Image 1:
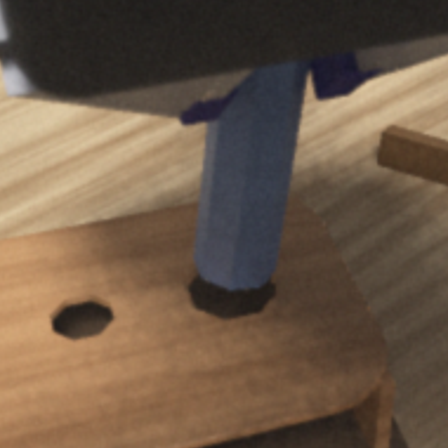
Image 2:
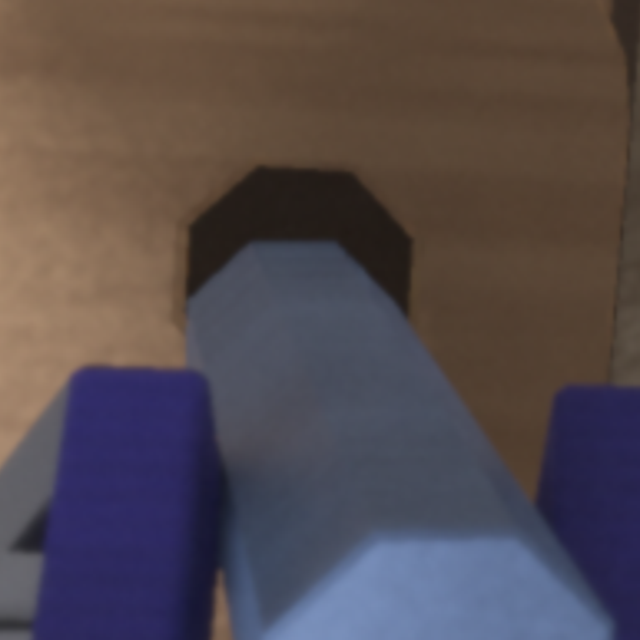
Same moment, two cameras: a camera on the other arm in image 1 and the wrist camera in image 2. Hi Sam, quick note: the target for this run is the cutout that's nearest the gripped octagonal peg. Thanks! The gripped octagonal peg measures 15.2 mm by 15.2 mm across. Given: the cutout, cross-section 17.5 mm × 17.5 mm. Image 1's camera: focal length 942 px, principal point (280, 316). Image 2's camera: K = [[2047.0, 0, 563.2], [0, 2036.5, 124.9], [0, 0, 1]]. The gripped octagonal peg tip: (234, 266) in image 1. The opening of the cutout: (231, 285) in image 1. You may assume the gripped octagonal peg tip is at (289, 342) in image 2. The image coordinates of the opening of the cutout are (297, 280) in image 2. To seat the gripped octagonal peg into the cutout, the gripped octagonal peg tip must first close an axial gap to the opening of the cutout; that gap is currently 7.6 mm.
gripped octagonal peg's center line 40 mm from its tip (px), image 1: (259, 80)
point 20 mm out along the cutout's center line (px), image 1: (227, 208)
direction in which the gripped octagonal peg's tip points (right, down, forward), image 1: [-0.14, 0.77, 0.63]
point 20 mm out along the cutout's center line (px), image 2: (277, 350)
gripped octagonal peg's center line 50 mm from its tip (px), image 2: (386, 573)
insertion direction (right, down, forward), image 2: [-0.06, -0.17, 0.98]
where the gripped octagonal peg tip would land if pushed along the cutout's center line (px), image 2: (296, 316)
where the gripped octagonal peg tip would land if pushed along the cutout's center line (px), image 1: (235, 294)

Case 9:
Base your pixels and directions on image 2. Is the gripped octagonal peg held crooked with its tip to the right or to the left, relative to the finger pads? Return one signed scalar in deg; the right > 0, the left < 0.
-10

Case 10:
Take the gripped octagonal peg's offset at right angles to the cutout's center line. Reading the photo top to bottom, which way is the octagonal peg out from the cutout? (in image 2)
Toward the bottom

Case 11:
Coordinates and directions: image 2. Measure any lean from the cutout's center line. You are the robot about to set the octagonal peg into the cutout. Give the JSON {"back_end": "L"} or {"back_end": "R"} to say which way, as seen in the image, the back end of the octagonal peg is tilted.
{"back_end": "R"}

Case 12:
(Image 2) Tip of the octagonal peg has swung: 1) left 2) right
1

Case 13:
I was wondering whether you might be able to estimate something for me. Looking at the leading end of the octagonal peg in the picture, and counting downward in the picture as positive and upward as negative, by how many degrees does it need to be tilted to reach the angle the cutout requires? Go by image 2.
-2°

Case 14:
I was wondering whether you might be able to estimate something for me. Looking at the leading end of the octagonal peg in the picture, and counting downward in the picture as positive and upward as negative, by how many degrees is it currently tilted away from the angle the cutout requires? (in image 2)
+2°

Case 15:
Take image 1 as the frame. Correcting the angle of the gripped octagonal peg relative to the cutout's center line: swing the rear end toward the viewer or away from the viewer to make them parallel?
toward

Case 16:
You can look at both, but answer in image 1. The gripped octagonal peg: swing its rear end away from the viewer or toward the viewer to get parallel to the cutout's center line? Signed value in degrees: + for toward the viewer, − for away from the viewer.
+5

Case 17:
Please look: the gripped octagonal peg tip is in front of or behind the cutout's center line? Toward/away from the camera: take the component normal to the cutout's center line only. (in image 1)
in front

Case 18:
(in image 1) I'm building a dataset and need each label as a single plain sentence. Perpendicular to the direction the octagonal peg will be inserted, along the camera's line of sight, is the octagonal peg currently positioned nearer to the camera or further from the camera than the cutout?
It is positioned nearer to the camera.
